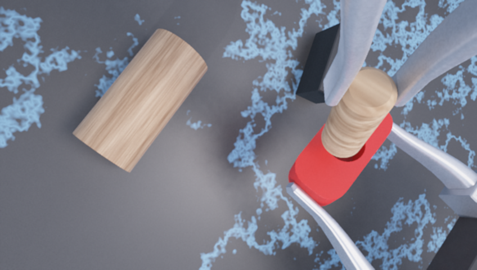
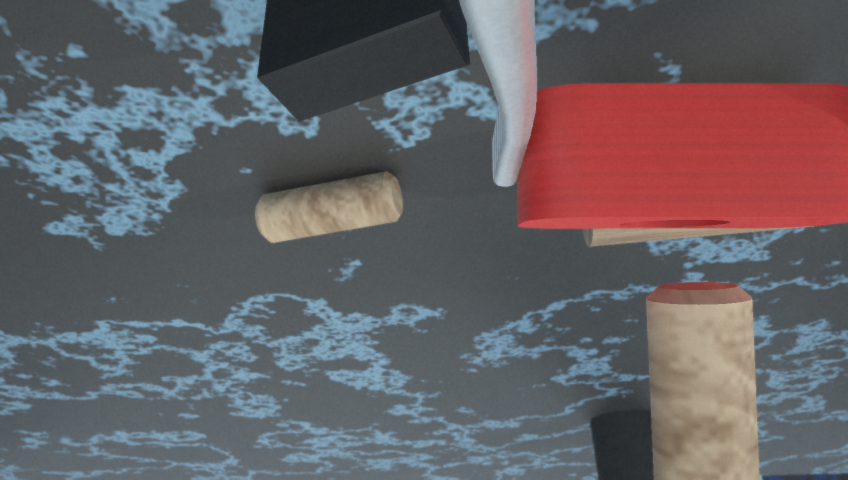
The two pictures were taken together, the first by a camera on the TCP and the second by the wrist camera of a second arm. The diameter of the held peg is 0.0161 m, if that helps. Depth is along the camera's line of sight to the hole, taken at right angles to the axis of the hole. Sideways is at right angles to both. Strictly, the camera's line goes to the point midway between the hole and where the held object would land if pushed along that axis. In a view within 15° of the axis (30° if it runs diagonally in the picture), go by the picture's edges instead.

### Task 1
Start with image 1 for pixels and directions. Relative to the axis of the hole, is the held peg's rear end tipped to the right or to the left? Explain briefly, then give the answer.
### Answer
Tip at x=341, y=139
30 mm back along its center line: x=358, y=109
If it were straight, that would be at x=366, y=110
The difference has a component of 8.3 px to the left
At about 3.05 px/mm, that's 8.3 / 3.05 = 2.7 mm
Its rear end leans asin(2.7 / 30) = 5° that way, so its tip points to the right
Answer: Left

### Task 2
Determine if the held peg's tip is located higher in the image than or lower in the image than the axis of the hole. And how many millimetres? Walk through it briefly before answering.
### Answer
Tip at x=341, y=139, hole at x=346, y=142
Gap along the axis ≈ 10.0 mm
Pushed straight in, it lands at x=334, y=146
Its miss has a component of 4.1 px toward the bottom of the picture
Scale that way ≈ 2.25 px/mm
Offset = 4.1 / 2.25 = 1.8 mm
Answer: Lower, 1.8 mm

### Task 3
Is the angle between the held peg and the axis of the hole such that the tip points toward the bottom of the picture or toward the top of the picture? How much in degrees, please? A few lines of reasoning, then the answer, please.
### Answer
Tip at x=341, y=139
30 mm back along its center line: x=358, y=109
If it were straight, that would be at x=366, y=110
The difference has a component of 0.8 px toward the top of the picture
At about 2.86 px/mm, that's 0.8 / 2.86 = 0.3 mm
Its rear end leans asin(0.3 / 30) = 1° that way, so its tip points toward the bottom of the picture
Answer: Down, 1°
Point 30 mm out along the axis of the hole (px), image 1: x=370, y=117
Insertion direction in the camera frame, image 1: [-0.02, 0.33, 0.94]
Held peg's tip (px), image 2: x=697, y=285
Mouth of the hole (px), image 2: x=673, y=223
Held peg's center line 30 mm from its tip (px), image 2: x=704, y=467
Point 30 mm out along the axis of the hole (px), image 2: x=677, y=413
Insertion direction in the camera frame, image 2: [0.00, -1.00, 0.05]
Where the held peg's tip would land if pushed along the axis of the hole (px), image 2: x=695, y=224

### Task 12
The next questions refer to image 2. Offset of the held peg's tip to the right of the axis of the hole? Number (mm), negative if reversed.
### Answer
3.4
